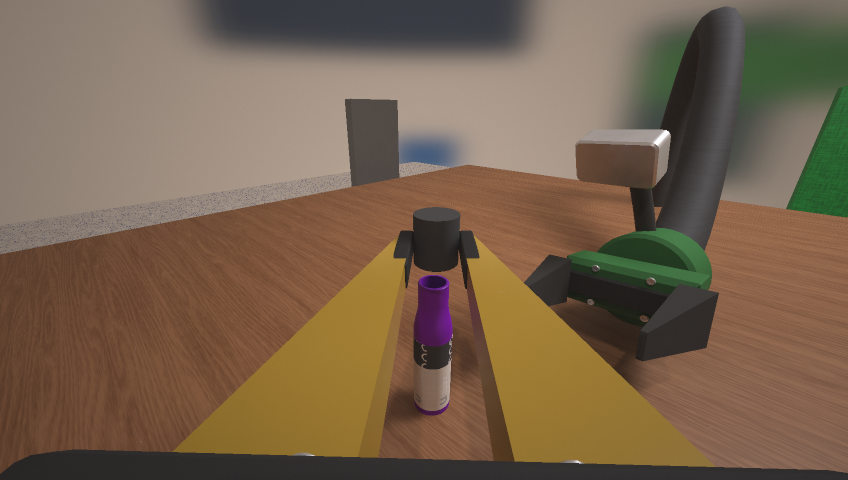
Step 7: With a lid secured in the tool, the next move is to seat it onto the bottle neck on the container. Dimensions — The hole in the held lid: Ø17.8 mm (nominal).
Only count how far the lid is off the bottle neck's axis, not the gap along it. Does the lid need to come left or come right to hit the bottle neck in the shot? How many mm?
Left, 0.9 mm

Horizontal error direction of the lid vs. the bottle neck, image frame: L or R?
R

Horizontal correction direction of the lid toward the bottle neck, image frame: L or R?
L

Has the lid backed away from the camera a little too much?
No
